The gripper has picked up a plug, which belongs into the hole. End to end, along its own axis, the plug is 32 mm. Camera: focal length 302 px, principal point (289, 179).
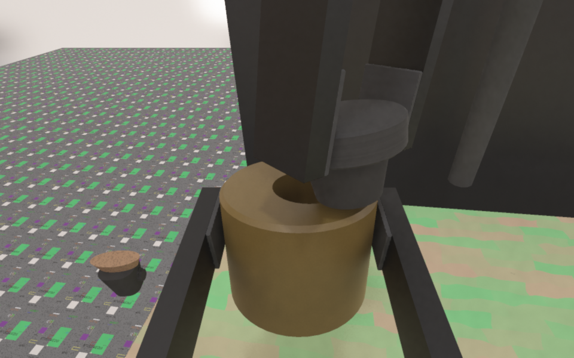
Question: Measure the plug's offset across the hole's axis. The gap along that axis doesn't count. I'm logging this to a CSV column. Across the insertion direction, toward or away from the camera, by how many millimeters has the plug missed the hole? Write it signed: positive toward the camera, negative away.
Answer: 12
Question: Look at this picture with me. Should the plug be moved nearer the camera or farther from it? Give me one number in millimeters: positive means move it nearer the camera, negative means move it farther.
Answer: -12 mm
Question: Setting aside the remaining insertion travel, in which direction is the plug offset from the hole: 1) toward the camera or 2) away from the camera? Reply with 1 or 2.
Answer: 1
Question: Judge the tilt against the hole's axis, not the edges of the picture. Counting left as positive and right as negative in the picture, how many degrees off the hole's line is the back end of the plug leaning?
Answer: 8°
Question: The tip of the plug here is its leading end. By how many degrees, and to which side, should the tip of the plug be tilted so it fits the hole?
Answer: 8° to the left
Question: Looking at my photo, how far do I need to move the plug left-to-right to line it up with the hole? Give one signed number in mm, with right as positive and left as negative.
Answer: -17 mm
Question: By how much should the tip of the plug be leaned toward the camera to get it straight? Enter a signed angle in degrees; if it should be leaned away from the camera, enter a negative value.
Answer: 2°
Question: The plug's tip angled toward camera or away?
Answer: away
